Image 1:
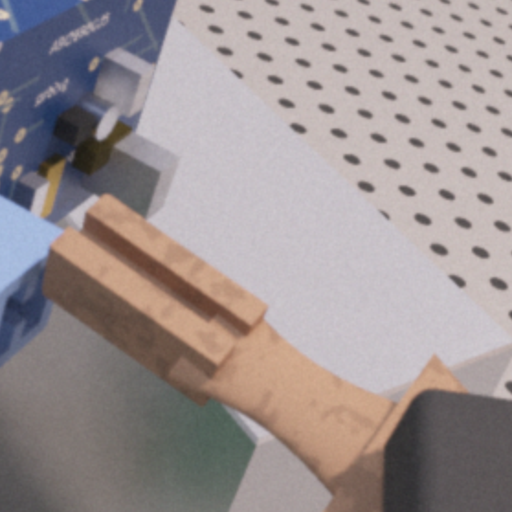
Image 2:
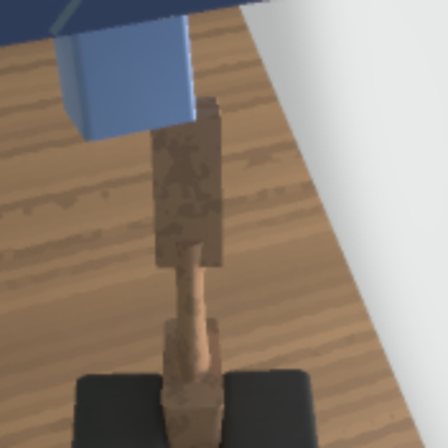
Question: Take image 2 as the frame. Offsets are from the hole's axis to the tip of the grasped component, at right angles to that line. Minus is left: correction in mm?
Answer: -5.7 mm
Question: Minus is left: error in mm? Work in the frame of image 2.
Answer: 5.7 mm
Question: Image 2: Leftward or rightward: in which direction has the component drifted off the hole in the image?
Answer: Rightward
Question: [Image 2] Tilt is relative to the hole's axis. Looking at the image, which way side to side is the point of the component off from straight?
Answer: Right
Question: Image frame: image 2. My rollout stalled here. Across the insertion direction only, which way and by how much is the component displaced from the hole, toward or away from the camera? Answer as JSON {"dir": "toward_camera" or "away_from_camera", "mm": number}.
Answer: {"dir": "away_from_camera", "mm": 4.1}
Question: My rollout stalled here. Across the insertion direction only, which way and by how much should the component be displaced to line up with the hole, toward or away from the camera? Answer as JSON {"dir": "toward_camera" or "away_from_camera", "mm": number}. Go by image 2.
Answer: {"dir": "toward_camera", "mm": 4.1}
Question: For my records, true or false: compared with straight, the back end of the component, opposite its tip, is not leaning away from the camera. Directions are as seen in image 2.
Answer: True
